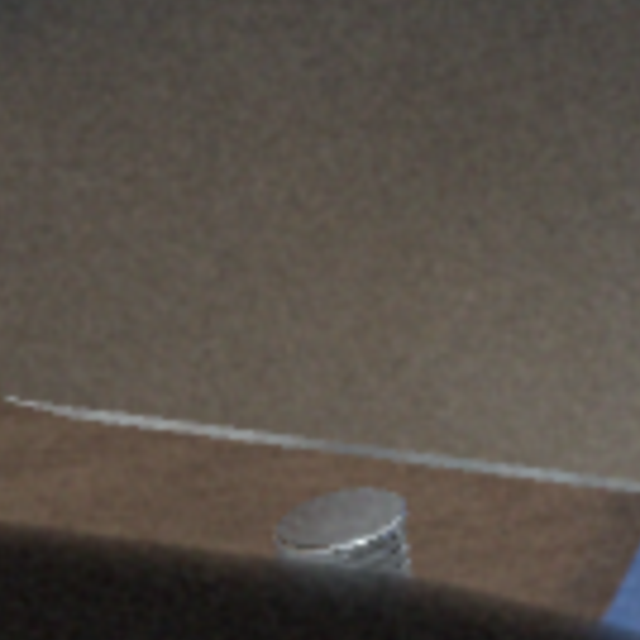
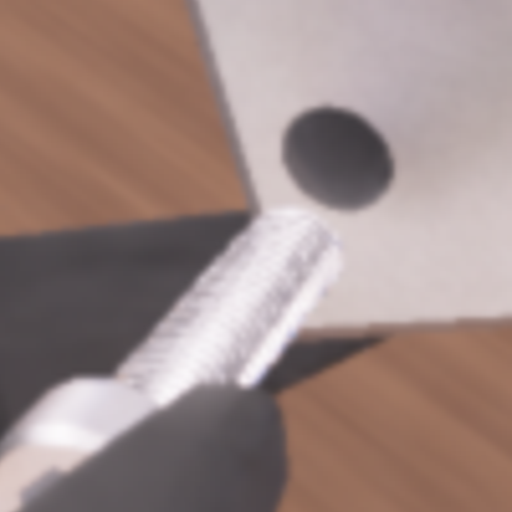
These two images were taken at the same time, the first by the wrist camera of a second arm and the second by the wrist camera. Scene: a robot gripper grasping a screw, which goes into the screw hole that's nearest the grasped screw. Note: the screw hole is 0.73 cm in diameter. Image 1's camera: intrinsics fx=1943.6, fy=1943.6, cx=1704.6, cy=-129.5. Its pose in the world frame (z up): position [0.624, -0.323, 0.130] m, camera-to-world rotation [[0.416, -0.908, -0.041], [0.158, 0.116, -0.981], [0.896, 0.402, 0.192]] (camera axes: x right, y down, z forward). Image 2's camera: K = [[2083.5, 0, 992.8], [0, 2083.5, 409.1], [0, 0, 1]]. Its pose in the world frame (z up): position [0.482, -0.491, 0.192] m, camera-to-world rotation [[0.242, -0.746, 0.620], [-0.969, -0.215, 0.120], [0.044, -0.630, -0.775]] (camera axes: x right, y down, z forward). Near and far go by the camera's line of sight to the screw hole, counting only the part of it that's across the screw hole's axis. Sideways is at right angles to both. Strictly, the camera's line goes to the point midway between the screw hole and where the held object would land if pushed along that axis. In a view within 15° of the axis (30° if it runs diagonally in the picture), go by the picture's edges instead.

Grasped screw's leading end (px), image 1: x=339, y=515
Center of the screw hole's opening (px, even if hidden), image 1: x=381, y=388
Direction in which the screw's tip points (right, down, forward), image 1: [0.09, -0.97, -0.23]
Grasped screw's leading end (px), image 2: x=298, y=249
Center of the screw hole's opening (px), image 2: x=337, y=159
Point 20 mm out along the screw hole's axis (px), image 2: x=208, y=302
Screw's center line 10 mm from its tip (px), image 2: x=233, y=325
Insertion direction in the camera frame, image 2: [0.08, -0.50, 0.86]
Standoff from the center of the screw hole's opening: 8 mm
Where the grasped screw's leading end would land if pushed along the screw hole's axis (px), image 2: x=342, y=197
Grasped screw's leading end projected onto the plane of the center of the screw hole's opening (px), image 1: x=329, y=385

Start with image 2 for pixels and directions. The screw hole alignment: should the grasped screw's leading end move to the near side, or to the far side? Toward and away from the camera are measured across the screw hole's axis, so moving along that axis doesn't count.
Near side

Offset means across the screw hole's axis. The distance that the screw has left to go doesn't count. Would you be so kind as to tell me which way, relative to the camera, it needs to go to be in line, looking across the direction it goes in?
Toward the camera

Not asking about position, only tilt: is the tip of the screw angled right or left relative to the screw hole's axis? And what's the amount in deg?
0 deg
